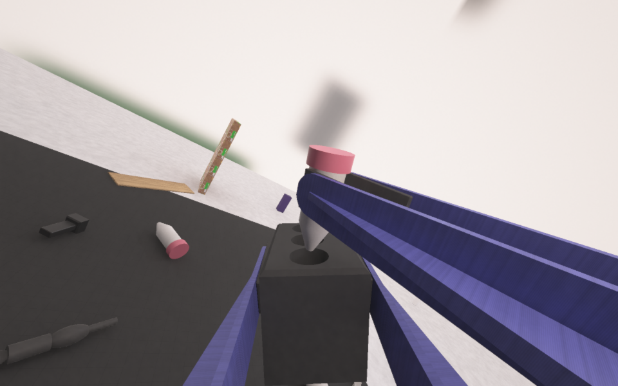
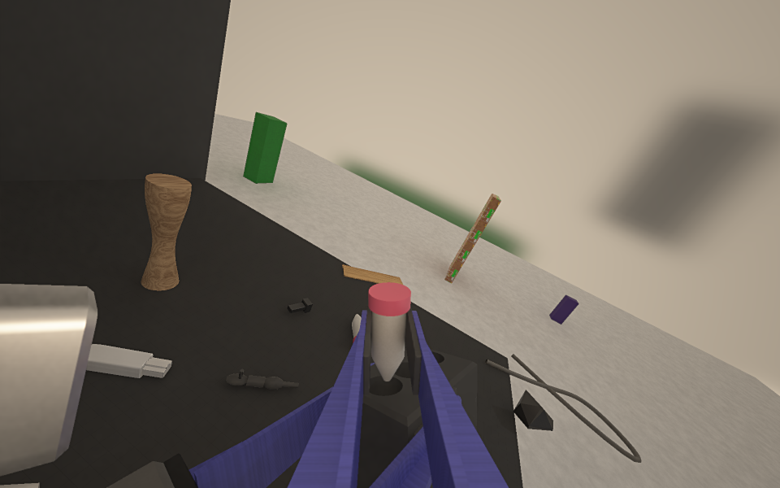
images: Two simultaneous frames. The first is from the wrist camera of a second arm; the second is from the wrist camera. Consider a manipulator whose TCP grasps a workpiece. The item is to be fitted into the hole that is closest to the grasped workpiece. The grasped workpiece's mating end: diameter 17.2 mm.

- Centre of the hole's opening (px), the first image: (308, 255)
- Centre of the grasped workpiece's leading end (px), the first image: (309, 248)
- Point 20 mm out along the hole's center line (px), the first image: (308, 218)
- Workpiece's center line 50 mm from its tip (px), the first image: (331, 154)
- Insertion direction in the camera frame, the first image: [0.01, 0.99, 0.16]
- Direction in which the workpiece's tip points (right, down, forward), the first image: [-0.18, 0.92, 0.34]
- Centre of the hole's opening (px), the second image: (383, 385)
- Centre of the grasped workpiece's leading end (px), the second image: (387, 378)
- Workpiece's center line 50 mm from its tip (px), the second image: (389, 294)
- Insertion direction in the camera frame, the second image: [-0.01, 1.00, 0.02]
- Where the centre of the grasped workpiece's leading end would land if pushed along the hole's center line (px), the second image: (386, 383)
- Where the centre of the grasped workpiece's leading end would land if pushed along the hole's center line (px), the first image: (309, 253)

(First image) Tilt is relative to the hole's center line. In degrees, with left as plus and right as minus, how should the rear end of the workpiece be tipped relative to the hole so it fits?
+11°

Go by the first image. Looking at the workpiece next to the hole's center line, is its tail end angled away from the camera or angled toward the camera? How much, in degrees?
Toward, 11 degrees

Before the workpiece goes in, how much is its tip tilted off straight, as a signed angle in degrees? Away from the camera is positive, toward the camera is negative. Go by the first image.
+11°

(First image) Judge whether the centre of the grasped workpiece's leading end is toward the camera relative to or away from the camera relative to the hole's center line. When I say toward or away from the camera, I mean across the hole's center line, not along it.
Away

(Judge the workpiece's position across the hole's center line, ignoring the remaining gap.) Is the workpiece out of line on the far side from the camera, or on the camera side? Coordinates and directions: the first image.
On the far side from the camera, 2 mm.
